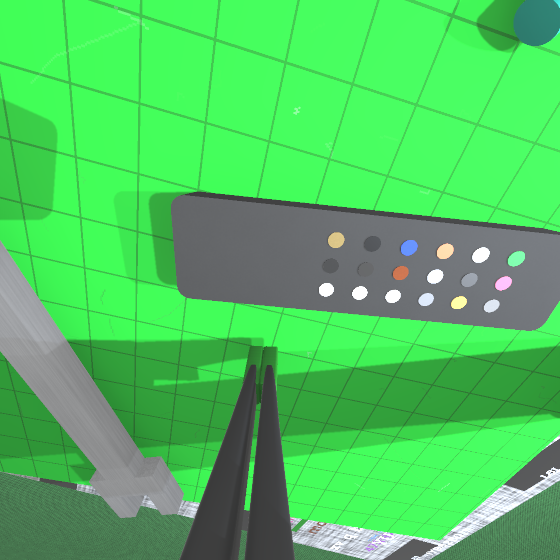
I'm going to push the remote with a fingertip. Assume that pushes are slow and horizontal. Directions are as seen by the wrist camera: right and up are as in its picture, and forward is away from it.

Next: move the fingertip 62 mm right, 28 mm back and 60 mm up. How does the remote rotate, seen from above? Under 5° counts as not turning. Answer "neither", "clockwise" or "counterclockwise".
neither

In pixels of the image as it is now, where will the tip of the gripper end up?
(389, 249)

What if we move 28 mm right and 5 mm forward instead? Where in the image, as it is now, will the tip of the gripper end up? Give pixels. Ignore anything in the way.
(310, 353)

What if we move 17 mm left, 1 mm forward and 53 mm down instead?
(235, 443)
